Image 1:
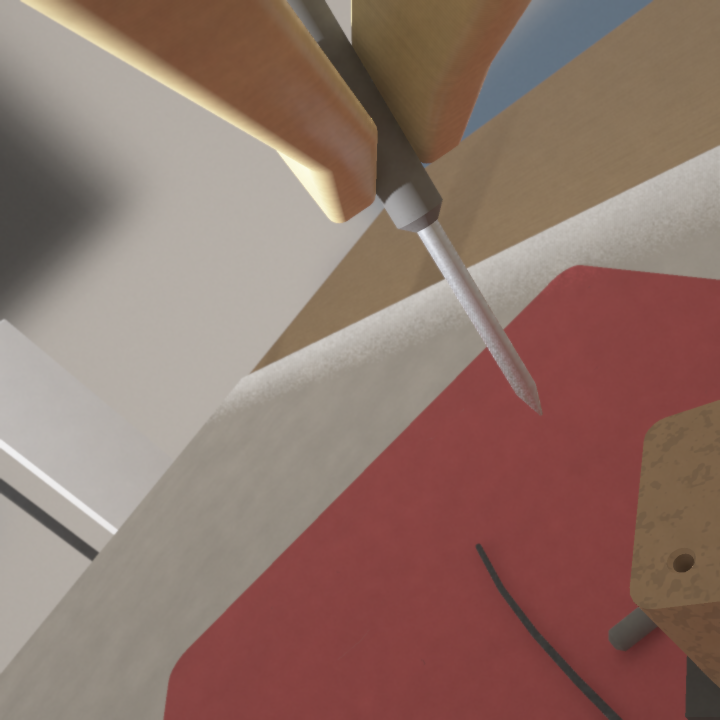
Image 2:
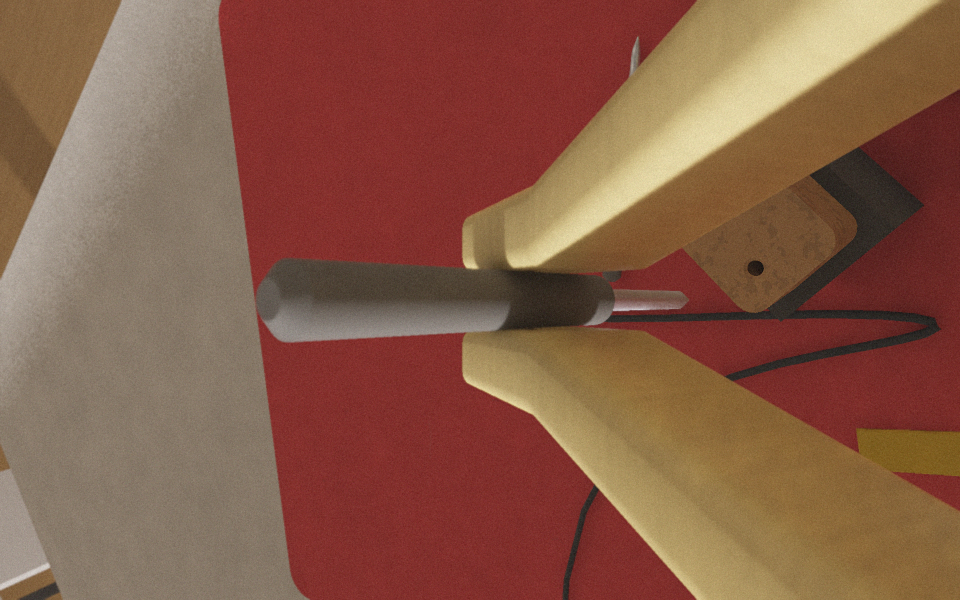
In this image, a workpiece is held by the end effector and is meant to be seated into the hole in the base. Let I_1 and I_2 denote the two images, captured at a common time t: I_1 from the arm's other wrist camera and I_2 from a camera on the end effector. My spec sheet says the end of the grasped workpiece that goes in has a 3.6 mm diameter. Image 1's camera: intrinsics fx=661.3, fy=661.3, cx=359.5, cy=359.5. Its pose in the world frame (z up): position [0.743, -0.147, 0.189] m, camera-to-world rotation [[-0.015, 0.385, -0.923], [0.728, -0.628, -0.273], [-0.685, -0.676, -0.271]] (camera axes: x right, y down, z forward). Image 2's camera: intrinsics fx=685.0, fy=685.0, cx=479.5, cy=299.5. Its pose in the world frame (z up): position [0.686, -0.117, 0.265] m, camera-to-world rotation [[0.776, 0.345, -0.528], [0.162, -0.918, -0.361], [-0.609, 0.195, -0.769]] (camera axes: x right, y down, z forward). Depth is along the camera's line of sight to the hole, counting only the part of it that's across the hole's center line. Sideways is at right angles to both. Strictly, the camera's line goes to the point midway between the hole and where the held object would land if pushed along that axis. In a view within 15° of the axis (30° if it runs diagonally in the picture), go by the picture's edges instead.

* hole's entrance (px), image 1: x=681, y=560
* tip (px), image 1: x=541, y=414
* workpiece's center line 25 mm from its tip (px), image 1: x=465, y=288
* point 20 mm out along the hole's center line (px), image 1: x=616, y=490
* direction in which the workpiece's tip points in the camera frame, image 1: [0.54, 0.81, 0.24]
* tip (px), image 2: x=687, y=299
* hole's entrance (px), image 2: x=754, y=268
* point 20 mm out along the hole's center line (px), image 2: x=727, y=282
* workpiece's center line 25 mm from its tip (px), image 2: x=631, y=299
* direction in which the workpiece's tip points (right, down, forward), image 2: [0.63, 0.00, 0.78]
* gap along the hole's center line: 39 mm
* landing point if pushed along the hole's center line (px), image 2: x=747, y=269
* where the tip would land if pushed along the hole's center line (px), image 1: x=674, y=556

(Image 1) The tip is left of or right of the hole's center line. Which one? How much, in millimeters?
0 mm

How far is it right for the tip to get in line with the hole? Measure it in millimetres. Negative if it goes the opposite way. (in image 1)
0

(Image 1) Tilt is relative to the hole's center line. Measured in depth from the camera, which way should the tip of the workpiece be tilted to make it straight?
Away from the camera

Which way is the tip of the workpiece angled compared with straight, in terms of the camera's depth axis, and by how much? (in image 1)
Toward the camera, 3°

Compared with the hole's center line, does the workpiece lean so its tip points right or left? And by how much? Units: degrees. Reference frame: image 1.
11° left

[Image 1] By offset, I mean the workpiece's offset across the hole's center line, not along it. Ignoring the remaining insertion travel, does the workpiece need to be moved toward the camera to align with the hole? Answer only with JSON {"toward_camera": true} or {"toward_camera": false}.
{"toward_camera": true}
